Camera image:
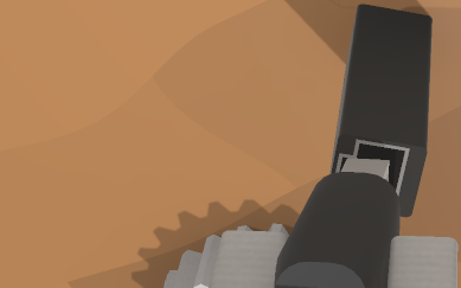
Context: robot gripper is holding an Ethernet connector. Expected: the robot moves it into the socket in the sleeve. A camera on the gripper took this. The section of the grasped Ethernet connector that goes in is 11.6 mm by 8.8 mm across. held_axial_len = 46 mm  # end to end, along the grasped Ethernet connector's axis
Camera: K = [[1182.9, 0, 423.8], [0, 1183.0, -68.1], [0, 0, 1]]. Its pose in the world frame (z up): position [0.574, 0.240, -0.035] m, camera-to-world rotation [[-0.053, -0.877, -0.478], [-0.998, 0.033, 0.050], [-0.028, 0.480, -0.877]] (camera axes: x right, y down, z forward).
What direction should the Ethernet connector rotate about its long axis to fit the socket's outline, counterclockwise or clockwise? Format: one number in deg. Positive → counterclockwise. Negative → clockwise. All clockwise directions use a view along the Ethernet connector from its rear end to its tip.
-10
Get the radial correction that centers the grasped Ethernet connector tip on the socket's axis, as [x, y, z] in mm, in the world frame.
[0.2, -1.1, 0.0]
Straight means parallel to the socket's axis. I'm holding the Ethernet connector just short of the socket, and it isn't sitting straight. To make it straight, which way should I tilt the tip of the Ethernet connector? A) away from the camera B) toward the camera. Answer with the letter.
B
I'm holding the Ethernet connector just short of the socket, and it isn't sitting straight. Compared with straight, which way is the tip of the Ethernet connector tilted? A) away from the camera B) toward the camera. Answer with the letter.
A
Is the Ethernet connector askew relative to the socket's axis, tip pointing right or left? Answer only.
Right
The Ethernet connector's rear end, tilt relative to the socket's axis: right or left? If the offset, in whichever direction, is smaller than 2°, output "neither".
Left
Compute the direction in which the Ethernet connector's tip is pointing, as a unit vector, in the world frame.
[-0.39, -0.03, -0.92]
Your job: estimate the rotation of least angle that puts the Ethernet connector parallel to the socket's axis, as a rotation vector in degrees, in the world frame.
[2, -23, 0]
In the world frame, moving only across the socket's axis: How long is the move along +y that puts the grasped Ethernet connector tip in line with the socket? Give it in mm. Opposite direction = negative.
-1.1
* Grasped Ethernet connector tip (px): (367, 194)
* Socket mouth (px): (375, 176)
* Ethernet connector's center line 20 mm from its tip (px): (350, 240)
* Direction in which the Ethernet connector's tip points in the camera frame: [0.07, -0.10, 0.99]
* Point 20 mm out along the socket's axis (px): (367, 267)
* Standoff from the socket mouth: 4.1 mm
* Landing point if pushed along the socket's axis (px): (369, 177)
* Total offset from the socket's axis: 1.1 mm
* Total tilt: 23°
